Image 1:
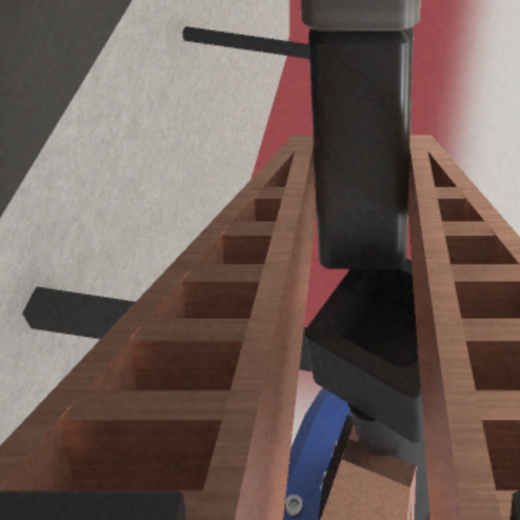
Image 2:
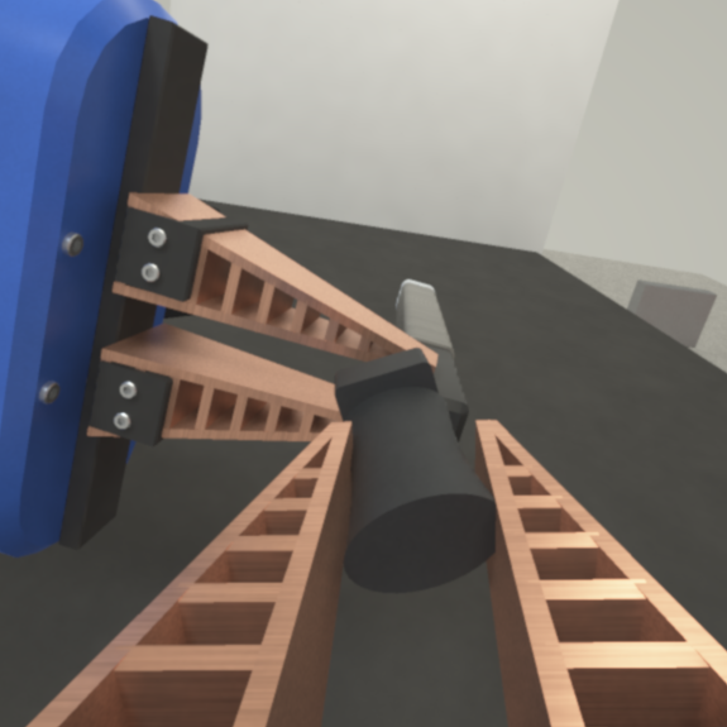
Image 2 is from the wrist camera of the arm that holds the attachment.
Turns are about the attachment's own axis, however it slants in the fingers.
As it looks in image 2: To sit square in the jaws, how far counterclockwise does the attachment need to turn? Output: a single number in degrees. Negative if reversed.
-14
